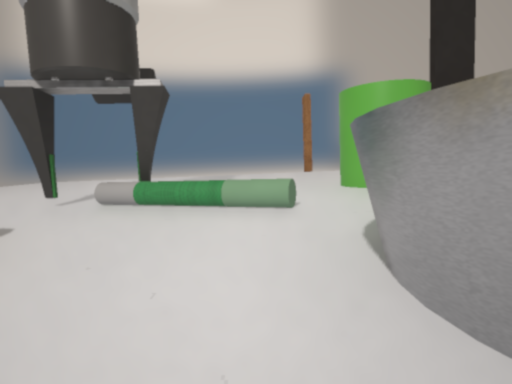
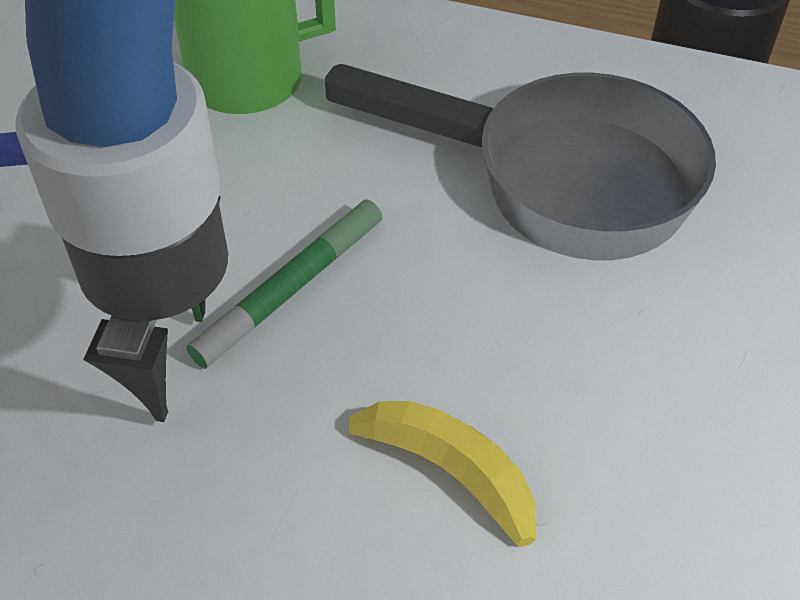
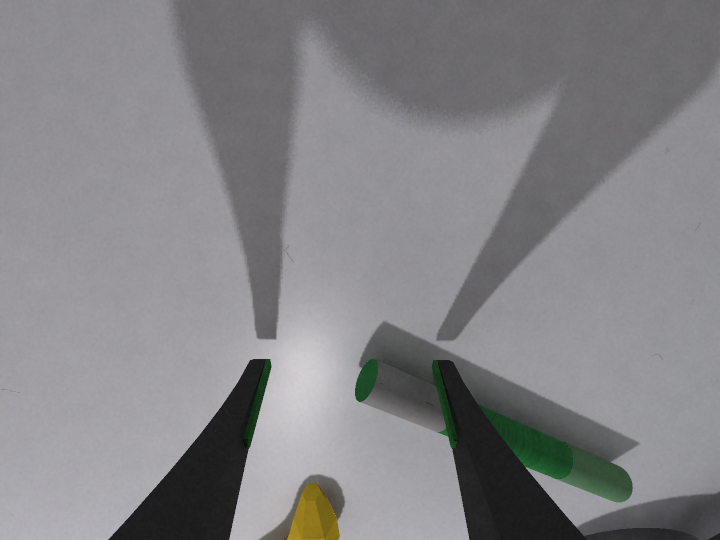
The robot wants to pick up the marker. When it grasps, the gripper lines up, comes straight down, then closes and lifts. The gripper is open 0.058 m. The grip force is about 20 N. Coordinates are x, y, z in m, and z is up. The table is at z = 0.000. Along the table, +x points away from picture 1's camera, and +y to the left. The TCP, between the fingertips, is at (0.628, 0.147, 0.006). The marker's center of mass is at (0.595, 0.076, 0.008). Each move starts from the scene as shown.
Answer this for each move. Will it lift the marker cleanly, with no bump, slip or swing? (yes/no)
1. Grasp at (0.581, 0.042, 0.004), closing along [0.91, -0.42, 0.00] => yes
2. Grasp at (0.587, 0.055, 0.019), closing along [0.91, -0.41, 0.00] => no
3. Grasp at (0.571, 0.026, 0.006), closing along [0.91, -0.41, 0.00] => yes
